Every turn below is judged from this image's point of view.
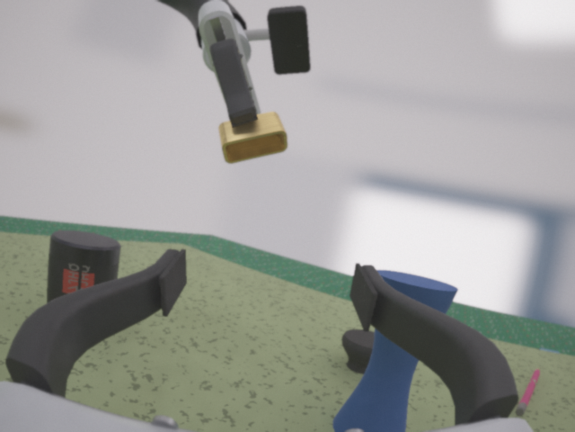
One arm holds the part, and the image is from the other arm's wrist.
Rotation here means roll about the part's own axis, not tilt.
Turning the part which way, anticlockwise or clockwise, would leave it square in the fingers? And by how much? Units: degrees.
6.9 degrees anticlockwise
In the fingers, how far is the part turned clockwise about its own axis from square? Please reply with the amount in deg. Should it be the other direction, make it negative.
+6.9
